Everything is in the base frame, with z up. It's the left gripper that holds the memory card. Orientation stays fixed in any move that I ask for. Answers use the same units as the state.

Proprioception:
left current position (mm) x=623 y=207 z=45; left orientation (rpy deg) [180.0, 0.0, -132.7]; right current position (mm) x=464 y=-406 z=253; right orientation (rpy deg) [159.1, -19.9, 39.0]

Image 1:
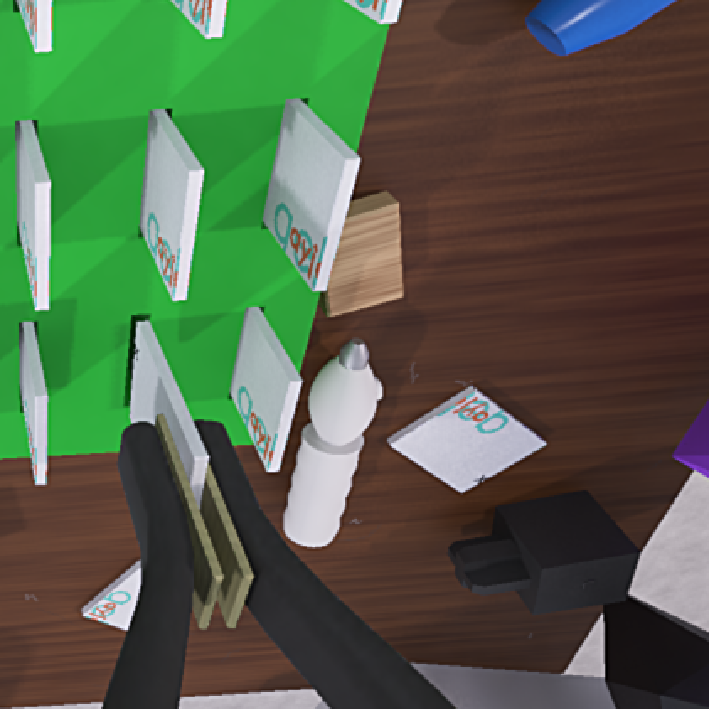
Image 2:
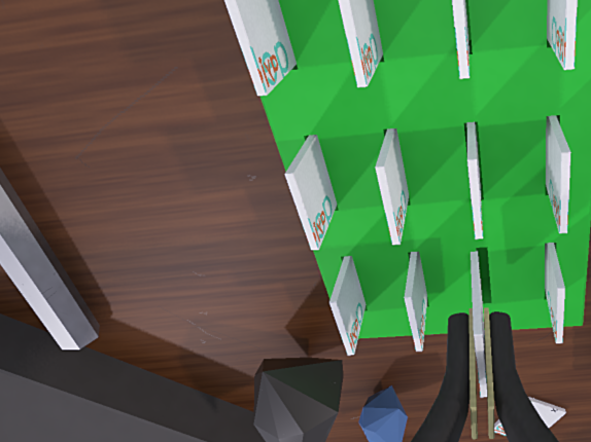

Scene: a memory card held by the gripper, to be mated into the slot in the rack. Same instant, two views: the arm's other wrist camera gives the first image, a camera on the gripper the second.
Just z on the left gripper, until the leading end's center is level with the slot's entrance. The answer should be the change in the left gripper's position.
x=0 y=0 z=-9

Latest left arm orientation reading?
[180.0, 0.0, -132.7]
